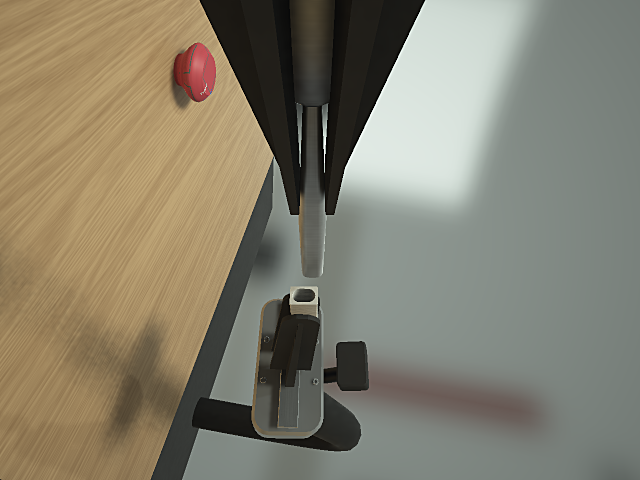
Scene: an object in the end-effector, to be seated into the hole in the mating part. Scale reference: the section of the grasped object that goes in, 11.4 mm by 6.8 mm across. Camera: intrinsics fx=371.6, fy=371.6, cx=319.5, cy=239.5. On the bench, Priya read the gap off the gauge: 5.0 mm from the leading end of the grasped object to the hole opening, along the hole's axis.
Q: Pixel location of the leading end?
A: (312, 274)
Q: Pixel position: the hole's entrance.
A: (303, 295)
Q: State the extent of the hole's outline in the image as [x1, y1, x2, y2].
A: [292, 288, 315, 302]
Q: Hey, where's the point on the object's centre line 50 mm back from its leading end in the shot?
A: (312, 229)
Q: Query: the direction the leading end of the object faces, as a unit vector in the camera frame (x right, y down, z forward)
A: [-0.02, 0.46, 0.89]
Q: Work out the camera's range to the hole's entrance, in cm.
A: 20.4 cm
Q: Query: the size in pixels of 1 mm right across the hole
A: 1.8
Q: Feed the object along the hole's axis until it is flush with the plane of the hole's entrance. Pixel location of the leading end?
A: (312, 278)
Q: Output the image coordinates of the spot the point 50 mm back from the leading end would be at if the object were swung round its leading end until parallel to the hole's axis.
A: (312, 222)
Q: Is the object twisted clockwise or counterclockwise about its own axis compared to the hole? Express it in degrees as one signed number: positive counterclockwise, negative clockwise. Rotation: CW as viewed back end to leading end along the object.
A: 1
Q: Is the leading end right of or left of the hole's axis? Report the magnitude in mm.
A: right, 5 mm
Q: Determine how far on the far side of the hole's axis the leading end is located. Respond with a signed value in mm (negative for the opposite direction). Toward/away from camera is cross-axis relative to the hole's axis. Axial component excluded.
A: 10
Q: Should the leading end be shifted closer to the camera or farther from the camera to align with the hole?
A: closer
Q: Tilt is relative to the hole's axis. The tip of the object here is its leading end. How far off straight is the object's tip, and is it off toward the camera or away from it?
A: 4°, away from the camera
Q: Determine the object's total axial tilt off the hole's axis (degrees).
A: 4°
